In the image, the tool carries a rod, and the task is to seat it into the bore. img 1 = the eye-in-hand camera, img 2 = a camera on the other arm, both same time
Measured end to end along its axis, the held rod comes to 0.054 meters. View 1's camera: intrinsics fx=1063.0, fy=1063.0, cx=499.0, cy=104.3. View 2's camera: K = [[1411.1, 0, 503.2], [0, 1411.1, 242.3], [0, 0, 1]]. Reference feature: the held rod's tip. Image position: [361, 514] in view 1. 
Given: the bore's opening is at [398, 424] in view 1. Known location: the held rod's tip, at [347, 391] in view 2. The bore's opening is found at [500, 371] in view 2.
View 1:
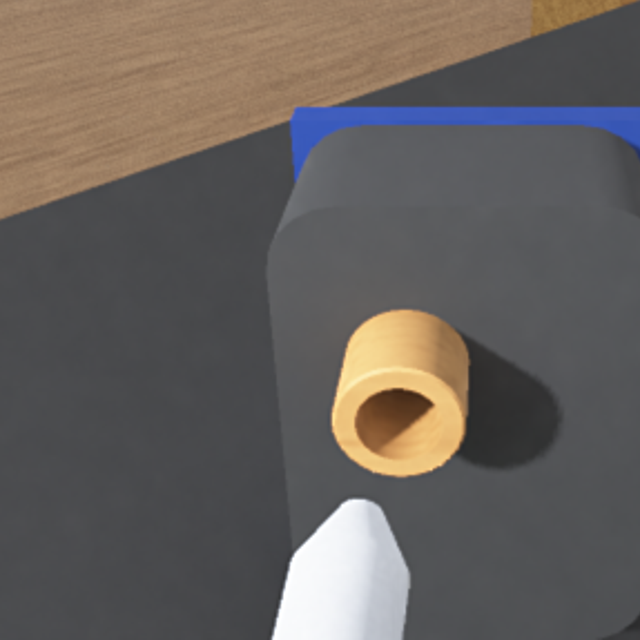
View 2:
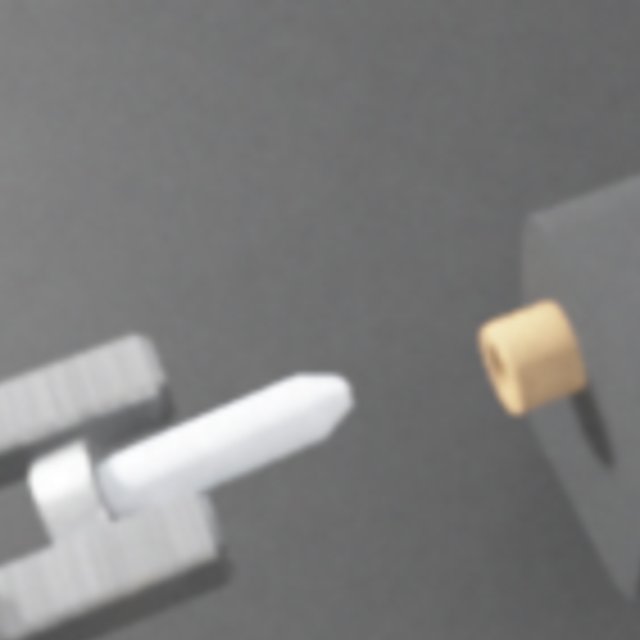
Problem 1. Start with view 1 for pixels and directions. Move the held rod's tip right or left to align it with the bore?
Right
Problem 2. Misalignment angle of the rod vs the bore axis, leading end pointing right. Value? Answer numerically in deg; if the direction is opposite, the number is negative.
1
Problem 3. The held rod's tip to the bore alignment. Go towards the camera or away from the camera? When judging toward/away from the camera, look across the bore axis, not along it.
Away
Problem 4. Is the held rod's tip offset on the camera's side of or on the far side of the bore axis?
Camera's side
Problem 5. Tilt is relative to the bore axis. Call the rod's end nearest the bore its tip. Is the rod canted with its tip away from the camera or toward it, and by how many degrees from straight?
Tip toward the camera, 9°
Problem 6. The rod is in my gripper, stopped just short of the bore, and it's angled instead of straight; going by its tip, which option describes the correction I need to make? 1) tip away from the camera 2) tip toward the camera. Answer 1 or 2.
1
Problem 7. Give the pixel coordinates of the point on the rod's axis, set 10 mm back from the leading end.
[344, 606]
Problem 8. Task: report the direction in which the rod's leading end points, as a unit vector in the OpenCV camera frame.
[0.04, -0.52, 0.86]
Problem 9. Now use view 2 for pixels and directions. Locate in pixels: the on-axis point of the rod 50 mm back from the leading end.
[80, 508]
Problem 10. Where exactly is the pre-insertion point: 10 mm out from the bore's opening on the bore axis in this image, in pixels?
[451, 390]
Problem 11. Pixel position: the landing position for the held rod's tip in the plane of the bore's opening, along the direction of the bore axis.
[498, 332]
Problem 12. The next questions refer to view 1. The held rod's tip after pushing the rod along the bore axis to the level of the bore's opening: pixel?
[389, 343]
